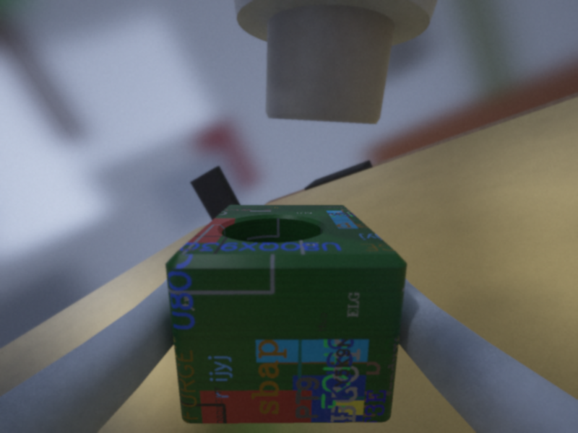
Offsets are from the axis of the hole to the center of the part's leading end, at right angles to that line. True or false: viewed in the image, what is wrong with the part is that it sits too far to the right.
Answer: True
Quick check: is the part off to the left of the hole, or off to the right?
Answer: It's off to the right.
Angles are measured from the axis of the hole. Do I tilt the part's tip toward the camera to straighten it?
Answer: Yes.
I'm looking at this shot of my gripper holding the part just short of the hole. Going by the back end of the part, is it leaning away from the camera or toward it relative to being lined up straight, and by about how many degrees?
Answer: Toward the camera, 7°
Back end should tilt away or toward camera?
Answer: away
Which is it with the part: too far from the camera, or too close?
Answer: Too close to the camera, 6 mm.
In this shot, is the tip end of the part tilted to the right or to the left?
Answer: It's tilted to the left.
